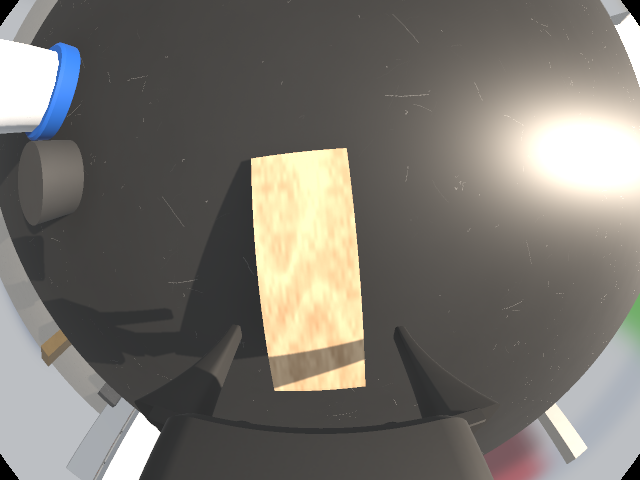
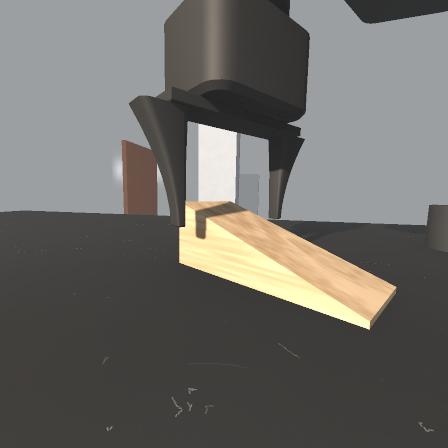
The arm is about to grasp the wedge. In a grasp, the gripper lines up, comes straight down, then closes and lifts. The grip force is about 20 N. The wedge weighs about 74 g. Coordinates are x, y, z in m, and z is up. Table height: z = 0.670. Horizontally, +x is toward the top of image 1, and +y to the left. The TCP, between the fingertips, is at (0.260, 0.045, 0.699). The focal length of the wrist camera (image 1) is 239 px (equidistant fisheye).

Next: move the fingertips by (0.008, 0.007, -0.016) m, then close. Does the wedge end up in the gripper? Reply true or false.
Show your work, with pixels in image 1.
Open fingertips: (235, 301) and (376, 303)
Their height above the table: 0.013 m
Way in: clear.
The fingers overlap it by 0.018 m from their tips.
Width at the pads: 0.047 m
Once gripped, the pads press on it about 5° from head-on.
Weight: about 74 g
Center of mass: (312, 299), 0.003 m horizontally from the middle of where it's gripped
The pads can hold that.
Answer: true
